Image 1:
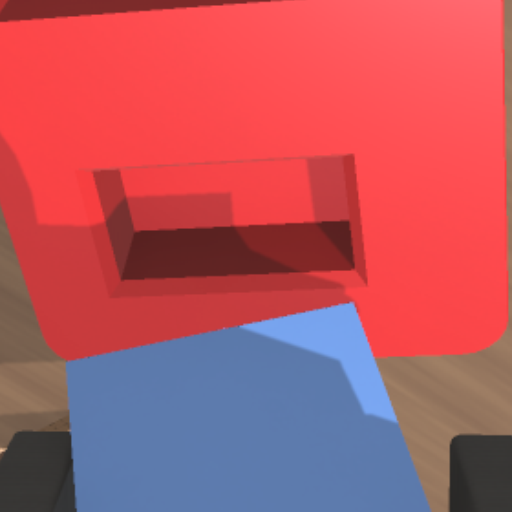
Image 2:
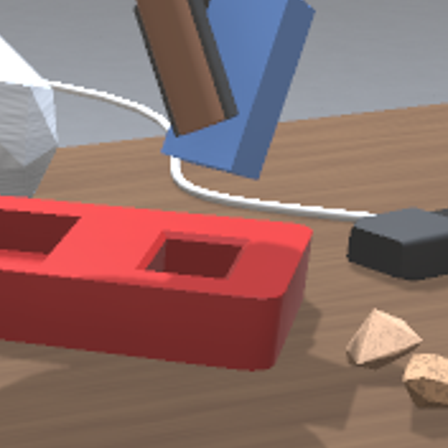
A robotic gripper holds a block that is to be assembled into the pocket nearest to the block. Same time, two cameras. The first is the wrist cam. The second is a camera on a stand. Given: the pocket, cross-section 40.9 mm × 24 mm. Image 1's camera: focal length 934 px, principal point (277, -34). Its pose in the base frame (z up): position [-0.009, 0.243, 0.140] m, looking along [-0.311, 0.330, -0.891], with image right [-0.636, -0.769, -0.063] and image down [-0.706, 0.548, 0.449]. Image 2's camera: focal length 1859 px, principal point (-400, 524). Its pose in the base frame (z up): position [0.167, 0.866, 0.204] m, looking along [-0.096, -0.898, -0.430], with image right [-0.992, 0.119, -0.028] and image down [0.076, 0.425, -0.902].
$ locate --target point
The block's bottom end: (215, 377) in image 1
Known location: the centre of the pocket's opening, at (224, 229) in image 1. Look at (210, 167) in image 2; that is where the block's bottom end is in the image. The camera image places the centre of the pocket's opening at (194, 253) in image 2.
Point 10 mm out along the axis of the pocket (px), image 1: (217, 275)
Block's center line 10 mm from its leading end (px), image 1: (230, 447)
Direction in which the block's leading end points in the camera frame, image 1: [-0.25, -0.55, 0.80]
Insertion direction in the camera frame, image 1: [0.06, -0.45, 0.89]
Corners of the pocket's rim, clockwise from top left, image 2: (167, 232), (243, 240), (222, 276), (142, 268)
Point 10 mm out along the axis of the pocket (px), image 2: (197, 223)
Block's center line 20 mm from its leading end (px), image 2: (231, 103)
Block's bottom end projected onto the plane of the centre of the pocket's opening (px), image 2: (200, 253)
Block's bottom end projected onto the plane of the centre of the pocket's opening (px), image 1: (235, 237)

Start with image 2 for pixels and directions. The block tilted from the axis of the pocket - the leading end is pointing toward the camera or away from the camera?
Toward

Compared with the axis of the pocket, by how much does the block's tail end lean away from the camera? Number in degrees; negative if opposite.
16

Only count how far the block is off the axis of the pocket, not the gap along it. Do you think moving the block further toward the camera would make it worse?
No

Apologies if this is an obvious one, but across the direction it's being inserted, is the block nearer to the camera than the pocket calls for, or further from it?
further

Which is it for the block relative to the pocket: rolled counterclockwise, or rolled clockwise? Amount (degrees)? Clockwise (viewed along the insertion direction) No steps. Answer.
8° clockwise

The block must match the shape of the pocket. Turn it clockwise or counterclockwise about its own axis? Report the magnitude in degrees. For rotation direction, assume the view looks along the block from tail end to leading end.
8° counterclockwise

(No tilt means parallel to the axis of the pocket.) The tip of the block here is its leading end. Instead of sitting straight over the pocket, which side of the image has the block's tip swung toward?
Left

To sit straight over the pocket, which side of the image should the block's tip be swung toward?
Right

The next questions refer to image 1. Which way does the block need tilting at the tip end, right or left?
Right

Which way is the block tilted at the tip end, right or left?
Left

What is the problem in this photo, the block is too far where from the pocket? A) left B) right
B

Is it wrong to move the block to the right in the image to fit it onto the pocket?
Yes

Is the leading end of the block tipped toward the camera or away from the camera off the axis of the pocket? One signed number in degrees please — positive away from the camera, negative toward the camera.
-5

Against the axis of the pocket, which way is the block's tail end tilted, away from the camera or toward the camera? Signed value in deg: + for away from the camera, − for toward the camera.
5
